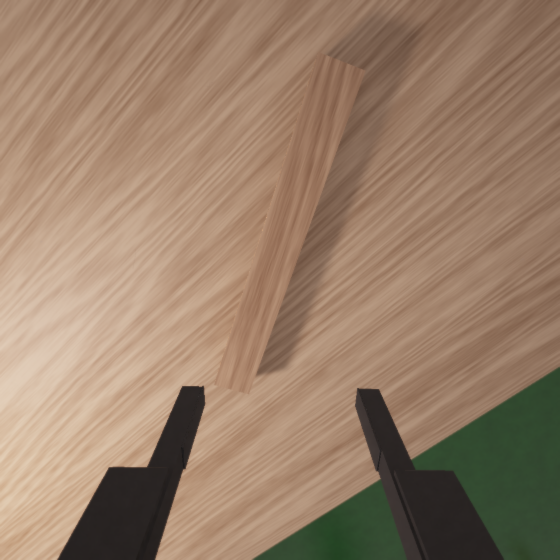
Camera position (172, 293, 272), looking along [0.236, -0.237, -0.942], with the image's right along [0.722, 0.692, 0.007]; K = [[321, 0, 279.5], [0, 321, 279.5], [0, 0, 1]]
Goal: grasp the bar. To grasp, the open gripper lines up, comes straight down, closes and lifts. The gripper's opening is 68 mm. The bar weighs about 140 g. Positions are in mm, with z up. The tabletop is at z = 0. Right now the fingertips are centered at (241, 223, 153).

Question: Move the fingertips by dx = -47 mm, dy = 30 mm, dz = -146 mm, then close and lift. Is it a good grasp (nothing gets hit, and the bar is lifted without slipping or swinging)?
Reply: No.
